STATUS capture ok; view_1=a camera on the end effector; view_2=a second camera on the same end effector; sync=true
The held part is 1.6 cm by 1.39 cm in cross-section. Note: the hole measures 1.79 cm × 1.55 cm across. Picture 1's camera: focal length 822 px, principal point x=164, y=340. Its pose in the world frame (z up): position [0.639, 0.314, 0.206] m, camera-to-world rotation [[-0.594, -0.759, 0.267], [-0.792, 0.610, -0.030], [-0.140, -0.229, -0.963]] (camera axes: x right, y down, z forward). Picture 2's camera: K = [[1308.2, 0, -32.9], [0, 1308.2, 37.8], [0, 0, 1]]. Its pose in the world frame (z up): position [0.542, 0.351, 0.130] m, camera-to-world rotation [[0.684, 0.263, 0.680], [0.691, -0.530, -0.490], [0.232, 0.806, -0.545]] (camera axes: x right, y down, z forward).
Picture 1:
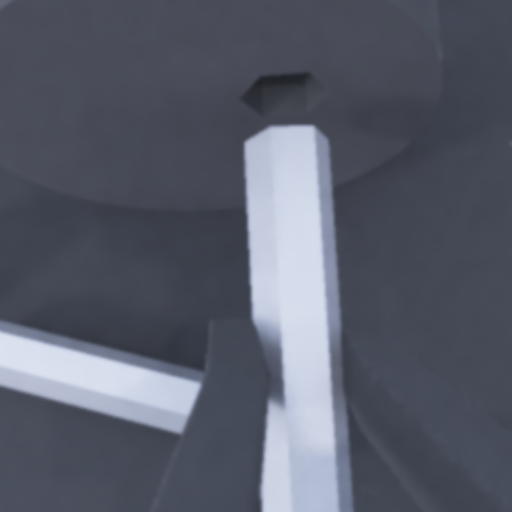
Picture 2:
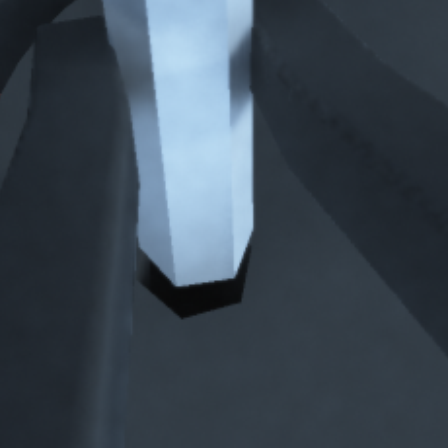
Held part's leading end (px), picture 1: x=286, y=141
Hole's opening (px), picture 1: x=284, y=95
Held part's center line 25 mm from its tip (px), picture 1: x=293, y=268
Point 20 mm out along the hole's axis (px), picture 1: x=288, y=191
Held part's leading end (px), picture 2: x=195, y=237
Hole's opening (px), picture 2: x=193, y=262
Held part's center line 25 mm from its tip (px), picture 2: x=188, y=144
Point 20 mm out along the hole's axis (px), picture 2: x=195, y=205
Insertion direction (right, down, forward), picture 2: [0.13, 0.53, 0.84]
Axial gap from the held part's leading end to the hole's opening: 9.9 mm
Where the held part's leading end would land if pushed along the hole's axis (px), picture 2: x=194, y=264
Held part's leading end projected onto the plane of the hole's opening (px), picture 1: x=284, y=94
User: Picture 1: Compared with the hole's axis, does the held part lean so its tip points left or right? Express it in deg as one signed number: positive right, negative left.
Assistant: -1
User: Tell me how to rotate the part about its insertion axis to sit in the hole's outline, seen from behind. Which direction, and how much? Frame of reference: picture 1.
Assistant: Counterclockwise, 8 degrees
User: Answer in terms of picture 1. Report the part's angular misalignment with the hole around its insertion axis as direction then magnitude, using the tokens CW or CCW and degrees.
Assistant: CW 8
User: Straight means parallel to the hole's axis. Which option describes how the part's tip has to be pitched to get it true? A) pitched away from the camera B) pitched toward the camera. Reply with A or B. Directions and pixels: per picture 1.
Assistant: A
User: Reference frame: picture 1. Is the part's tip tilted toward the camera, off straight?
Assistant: Yes.
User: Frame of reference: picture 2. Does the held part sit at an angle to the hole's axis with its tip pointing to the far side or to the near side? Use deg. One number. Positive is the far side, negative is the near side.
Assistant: -4
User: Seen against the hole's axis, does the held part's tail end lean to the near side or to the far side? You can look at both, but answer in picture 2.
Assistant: Far side
